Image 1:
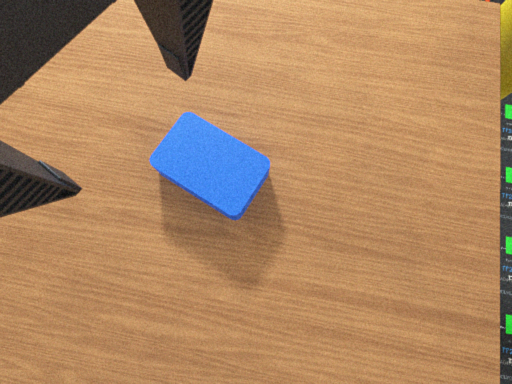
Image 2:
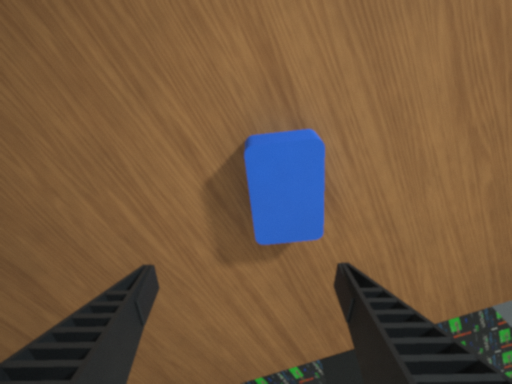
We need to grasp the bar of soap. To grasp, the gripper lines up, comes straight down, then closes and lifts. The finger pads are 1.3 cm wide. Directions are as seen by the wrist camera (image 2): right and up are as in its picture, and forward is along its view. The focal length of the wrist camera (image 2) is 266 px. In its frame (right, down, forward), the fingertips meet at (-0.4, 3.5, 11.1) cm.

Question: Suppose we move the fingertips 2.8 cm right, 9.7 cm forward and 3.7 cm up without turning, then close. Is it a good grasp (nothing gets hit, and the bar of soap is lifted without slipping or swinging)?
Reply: Yes.
